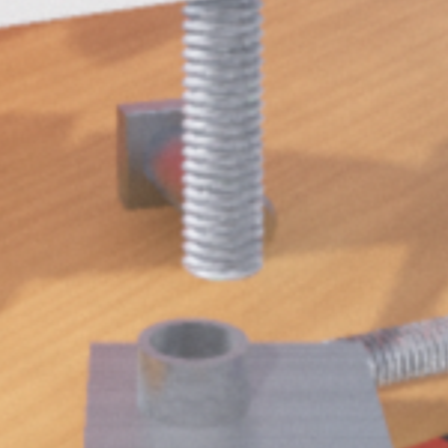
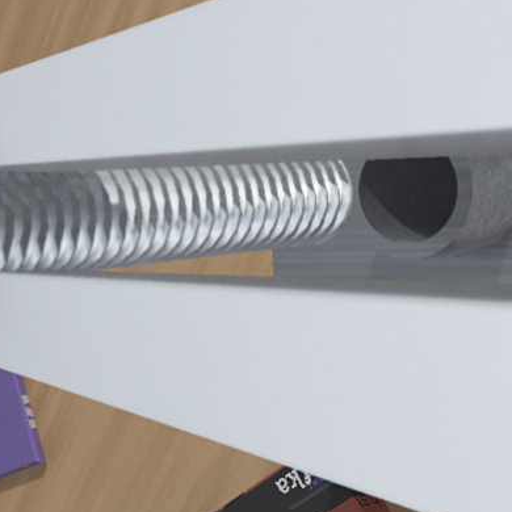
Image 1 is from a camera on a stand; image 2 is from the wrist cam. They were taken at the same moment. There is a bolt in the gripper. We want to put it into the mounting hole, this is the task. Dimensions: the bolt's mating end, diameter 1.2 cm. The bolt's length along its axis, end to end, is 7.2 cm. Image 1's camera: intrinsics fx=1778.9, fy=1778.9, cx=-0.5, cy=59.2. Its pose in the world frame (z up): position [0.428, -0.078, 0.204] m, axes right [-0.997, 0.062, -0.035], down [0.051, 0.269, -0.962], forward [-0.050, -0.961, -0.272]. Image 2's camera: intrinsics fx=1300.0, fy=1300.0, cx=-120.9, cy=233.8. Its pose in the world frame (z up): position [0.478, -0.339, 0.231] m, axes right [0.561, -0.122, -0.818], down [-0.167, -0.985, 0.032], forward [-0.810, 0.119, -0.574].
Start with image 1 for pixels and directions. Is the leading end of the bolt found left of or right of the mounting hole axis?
Right
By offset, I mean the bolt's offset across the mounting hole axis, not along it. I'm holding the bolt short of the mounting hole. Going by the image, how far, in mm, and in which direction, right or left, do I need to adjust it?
5 mm, left
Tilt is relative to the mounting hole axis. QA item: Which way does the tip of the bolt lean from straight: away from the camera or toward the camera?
The tip leans 2° toward the camera.
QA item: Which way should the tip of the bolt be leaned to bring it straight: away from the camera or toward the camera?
The tip should be leaned 2° away from the camera.
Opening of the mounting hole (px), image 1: (192, 340)
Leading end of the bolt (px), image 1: (223, 268)
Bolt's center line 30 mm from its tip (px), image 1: (222, 72)
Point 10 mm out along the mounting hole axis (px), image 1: (192, 279)
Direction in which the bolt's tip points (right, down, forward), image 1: [0.03, 0.97, 0.24]
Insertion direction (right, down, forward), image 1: [0.04, 0.96, 0.27]
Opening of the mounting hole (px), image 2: (406, 189)
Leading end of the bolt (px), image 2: (312, 193)
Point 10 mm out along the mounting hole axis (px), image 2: (355, 190)
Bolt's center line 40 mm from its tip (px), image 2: (61, 215)
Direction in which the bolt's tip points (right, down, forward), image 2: [0.82, -0.07, 0.57]
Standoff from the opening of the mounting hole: 12 mm
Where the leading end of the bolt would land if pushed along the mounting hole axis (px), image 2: (372, 192)
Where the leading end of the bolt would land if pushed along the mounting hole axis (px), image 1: (223, 340)
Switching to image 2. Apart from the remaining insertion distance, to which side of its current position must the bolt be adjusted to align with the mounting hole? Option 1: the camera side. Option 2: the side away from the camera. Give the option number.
1
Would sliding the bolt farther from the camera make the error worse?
Yes
